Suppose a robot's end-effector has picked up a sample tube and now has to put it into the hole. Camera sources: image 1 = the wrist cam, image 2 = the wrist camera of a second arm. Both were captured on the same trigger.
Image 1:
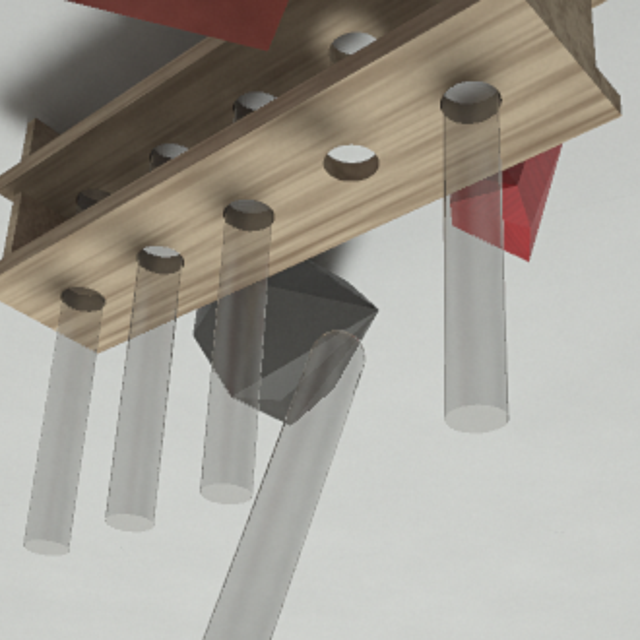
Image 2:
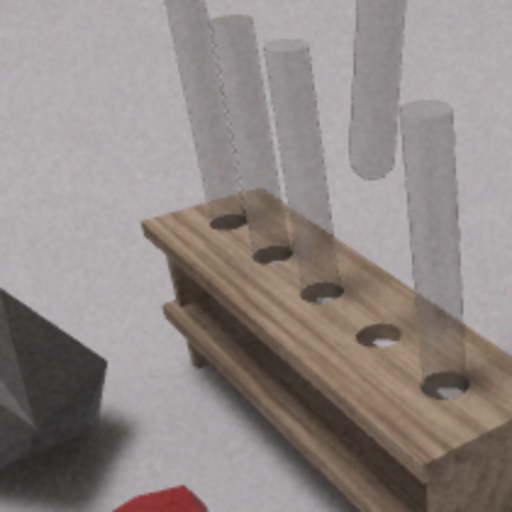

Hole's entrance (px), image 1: [351, 163]
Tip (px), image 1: [344, 337]
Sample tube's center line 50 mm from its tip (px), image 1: [243, 620]
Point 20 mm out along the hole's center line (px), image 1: [347, 262]
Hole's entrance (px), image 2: [378, 335]
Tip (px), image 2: [370, 179]
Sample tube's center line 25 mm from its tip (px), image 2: [379, 43]
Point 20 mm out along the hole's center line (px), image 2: [369, 251]
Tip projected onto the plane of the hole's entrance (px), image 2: [386, 335]
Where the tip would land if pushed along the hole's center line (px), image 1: [351, 157]
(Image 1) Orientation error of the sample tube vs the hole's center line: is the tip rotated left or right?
Right
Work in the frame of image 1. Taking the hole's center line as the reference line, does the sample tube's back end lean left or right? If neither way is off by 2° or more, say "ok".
Left
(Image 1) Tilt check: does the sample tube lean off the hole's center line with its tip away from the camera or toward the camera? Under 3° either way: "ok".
Away
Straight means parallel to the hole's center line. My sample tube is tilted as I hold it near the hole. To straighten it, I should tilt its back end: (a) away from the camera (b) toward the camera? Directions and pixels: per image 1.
a
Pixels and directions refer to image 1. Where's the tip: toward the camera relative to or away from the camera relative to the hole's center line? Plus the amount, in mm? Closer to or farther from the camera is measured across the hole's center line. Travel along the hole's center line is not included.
Toward, 1.7 mm
